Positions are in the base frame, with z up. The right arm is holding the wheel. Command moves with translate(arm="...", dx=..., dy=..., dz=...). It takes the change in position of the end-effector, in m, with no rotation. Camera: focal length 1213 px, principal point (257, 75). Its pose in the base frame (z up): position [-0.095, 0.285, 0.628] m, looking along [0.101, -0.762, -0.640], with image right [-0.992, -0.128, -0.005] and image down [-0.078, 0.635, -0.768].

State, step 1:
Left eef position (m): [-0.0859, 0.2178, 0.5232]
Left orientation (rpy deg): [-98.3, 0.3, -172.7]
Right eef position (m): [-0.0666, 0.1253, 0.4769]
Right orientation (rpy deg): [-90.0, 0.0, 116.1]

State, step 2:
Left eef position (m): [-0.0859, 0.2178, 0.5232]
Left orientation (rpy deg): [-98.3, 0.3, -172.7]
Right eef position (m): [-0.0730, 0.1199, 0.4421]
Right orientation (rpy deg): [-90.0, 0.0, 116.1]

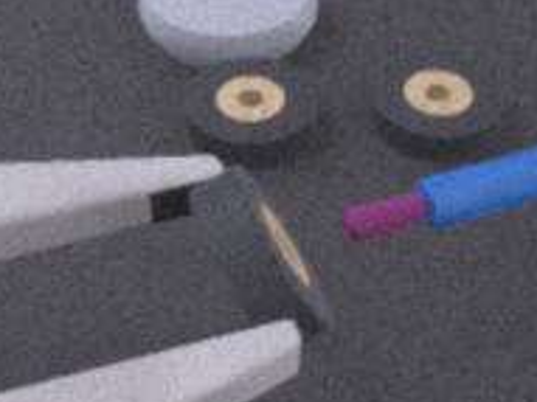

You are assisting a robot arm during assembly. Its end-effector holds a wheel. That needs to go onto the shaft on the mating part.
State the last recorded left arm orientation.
[-98.3, 0.3, -172.7]
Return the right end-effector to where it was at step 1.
translate(arm="right", dx=0.0064, dy=0.0054, dz=0.0348)
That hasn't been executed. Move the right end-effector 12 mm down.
translate(arm="right", dx=0.0000, dy=0.0000, dz=-0.0120)
